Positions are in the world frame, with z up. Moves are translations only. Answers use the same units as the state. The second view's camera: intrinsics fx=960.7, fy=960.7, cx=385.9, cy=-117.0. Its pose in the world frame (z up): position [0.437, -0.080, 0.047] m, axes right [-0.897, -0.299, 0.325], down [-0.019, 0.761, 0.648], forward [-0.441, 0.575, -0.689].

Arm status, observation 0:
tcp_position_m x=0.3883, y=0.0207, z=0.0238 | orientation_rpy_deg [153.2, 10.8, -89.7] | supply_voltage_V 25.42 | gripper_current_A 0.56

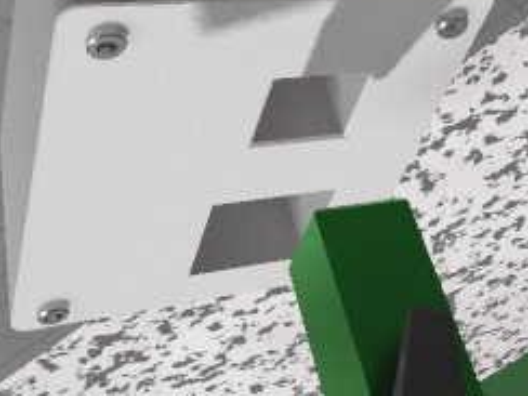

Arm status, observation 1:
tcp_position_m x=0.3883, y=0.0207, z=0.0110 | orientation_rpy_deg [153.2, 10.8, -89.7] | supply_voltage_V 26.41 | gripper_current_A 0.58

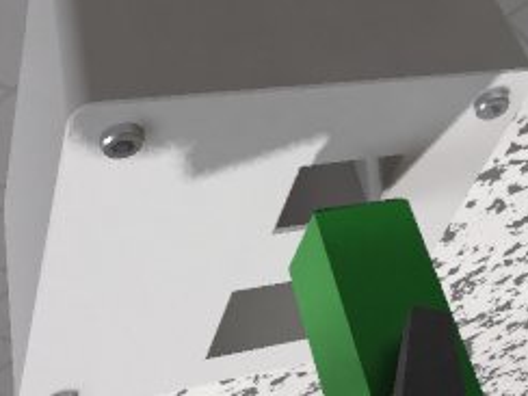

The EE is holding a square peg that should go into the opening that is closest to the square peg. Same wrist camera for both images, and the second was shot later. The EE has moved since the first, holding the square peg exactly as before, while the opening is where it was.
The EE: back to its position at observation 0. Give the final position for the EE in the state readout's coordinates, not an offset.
x=0.3883, y=0.0207, z=0.0238
